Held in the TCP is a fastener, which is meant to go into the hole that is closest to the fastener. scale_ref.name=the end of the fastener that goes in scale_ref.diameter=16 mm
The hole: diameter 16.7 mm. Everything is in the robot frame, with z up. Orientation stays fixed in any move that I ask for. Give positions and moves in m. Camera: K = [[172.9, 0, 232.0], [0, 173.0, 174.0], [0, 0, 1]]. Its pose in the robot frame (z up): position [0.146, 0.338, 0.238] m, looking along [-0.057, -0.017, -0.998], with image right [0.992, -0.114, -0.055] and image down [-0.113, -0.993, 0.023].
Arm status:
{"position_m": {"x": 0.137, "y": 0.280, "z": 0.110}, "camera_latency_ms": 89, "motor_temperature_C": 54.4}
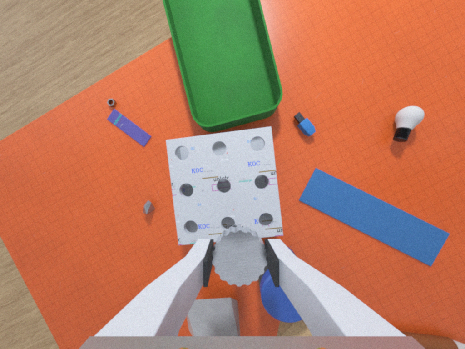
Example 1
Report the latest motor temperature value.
54.4 C
